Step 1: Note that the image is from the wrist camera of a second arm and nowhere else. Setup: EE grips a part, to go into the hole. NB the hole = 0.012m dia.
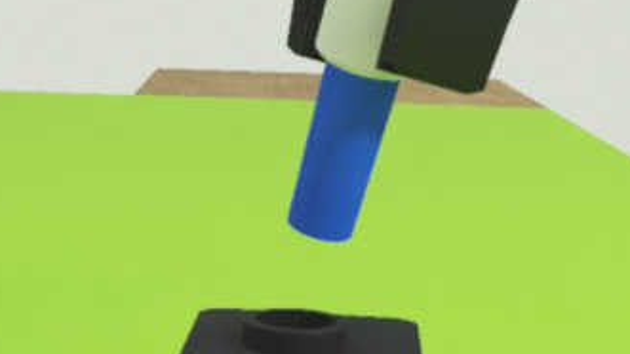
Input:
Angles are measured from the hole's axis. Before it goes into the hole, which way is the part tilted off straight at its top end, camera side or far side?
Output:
Camera side
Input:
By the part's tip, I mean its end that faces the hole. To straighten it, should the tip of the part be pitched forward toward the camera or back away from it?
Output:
The tip should be pitched forward toward the camera.
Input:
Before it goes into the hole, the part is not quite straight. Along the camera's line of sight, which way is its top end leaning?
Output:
Toward the camera
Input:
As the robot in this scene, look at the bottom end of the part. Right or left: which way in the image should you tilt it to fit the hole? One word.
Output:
right
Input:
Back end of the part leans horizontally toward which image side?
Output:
Right
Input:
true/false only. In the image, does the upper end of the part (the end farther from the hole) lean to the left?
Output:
false
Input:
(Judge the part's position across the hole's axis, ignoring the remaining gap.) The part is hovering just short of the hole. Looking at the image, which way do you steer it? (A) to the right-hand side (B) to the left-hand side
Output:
B
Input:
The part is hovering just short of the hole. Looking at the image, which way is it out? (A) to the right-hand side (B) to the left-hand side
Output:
A
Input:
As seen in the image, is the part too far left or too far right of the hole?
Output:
Too far right
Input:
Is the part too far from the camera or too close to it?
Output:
Too far from the camera, by 12.3 mm.
